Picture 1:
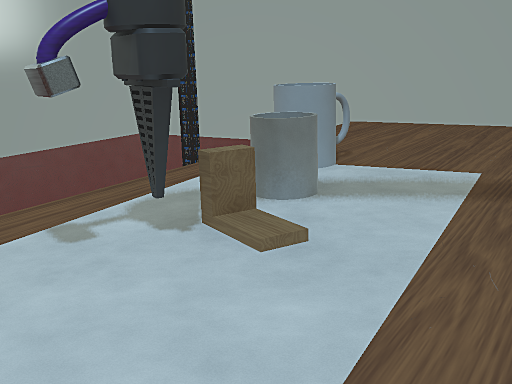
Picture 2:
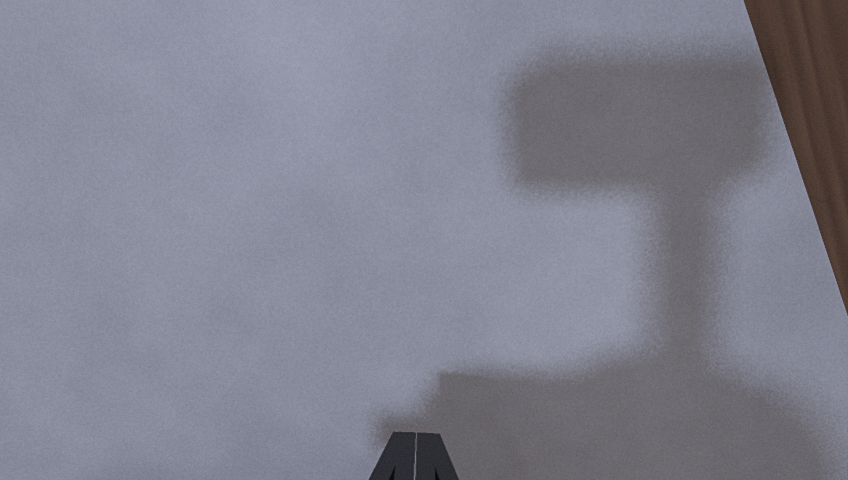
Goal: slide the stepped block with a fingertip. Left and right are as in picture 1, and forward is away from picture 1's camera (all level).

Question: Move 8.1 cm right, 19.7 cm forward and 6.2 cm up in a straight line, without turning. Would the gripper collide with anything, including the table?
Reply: No
